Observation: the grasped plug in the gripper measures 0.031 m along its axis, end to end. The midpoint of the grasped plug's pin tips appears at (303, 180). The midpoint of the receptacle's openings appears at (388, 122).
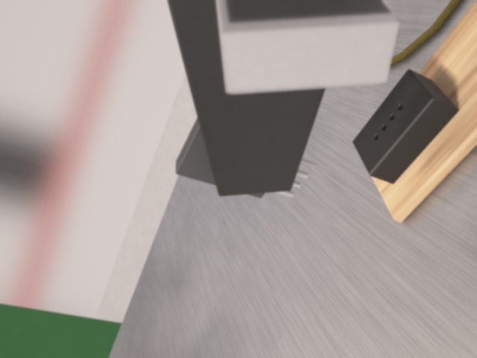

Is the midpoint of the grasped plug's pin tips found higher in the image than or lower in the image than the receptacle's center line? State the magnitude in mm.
lower, 21.7 mm

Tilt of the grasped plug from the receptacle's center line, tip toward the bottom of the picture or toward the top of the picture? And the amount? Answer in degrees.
up, 1°

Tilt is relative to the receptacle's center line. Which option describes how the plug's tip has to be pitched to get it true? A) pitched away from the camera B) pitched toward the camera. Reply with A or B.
A

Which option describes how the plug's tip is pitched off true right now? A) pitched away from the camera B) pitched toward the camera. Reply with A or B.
B

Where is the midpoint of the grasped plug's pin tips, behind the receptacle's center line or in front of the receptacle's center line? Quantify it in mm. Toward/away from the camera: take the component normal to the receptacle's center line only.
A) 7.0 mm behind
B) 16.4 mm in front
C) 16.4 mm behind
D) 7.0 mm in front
D

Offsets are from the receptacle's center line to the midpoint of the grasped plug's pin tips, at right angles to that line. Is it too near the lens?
Yes

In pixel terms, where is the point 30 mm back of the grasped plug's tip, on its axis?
(189, 145)

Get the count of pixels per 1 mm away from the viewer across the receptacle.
2.3

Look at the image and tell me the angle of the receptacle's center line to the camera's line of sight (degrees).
54°

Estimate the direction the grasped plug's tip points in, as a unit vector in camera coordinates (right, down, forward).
[0.90, 0.27, 0.34]

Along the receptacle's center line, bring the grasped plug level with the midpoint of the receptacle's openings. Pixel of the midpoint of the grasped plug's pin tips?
(372, 203)

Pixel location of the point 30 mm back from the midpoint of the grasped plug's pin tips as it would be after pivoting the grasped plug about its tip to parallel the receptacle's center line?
(191, 143)
